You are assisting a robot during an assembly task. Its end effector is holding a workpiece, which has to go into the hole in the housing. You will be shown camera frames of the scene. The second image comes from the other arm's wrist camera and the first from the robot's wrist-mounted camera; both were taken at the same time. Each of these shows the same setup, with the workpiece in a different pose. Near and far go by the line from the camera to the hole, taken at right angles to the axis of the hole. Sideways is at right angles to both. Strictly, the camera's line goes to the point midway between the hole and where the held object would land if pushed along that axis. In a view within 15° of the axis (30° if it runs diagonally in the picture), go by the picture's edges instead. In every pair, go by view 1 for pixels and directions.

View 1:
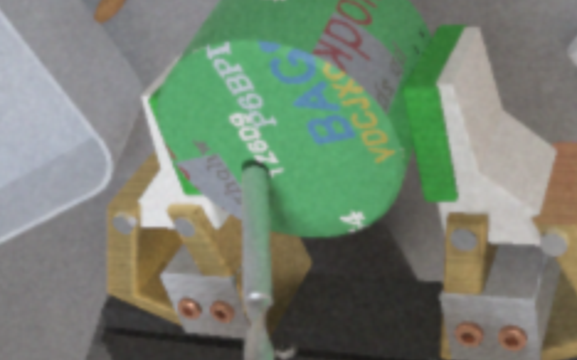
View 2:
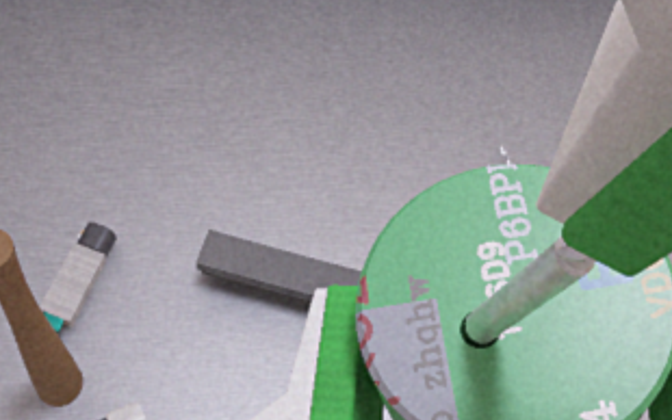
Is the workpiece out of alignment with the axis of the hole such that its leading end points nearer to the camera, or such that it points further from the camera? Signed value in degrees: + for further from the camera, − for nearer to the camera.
8
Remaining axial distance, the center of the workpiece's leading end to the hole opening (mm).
0.7 mm

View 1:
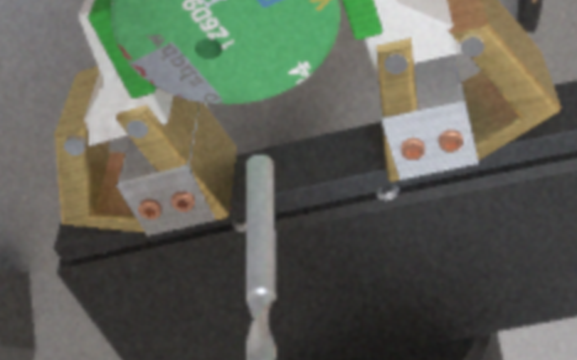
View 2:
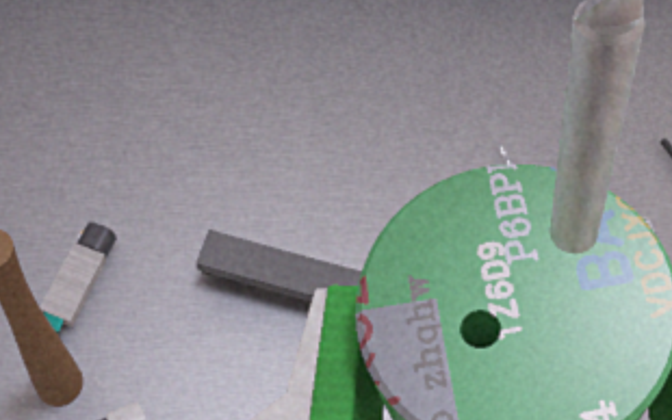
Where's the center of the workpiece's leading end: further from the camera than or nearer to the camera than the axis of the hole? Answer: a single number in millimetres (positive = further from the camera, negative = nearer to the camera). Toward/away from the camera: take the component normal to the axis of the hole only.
-0.5
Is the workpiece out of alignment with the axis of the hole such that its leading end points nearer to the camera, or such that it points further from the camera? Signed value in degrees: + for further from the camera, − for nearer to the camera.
0
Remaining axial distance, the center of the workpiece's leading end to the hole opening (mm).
29.1 mm

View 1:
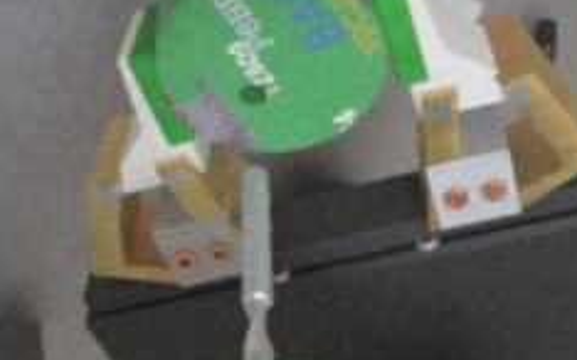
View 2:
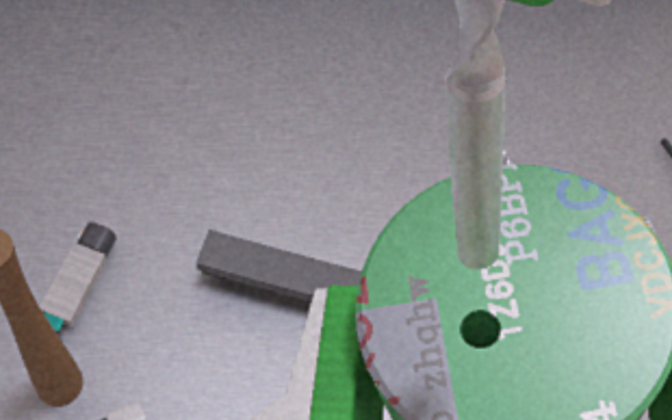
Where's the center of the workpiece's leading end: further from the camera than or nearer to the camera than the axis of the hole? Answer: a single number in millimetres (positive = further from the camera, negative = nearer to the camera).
0.0
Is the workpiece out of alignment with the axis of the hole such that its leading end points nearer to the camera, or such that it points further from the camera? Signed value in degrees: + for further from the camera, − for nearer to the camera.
0
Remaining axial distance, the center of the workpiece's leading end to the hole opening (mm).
20.3 mm
